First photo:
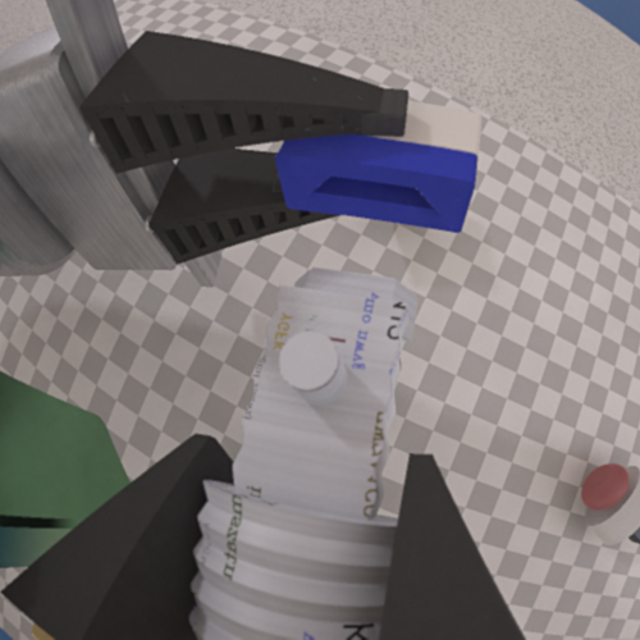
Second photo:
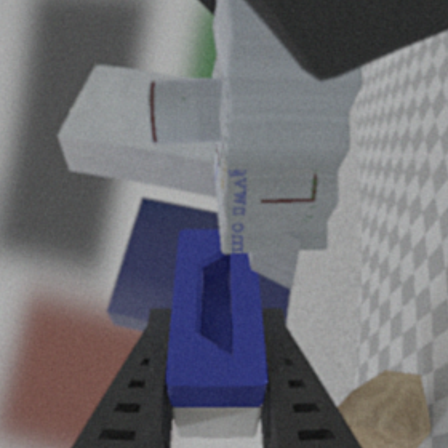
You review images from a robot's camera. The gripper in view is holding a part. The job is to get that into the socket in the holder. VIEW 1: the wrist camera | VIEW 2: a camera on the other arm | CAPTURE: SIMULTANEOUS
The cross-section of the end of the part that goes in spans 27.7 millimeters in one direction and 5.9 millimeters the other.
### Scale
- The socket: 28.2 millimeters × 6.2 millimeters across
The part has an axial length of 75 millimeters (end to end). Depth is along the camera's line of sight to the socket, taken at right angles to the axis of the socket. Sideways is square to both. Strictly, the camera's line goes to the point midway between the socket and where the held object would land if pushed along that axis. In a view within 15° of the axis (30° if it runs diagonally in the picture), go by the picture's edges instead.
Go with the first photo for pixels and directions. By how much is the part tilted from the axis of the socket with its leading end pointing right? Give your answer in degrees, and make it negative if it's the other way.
1
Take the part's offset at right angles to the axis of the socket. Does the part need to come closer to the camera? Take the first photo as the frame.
Yes.
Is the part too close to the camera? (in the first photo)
No.
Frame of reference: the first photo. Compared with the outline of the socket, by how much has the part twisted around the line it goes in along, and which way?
Anticlockwise, 3°.
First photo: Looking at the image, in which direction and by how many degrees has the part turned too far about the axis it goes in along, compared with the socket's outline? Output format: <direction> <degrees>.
counterclockwise 3
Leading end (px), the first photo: (354, 279)
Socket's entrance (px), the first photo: (371, 194)
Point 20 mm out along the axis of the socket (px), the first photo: (350, 273)
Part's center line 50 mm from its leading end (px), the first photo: (305, 529)
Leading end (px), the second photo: (261, 233)
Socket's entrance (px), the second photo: (216, 295)
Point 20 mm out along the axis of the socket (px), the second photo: (216, 217)
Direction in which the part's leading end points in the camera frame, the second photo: [0.00, 0.69, 0.73]
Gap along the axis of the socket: 17 mm
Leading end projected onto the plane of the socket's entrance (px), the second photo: (255, 296)
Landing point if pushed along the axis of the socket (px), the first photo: (370, 216)
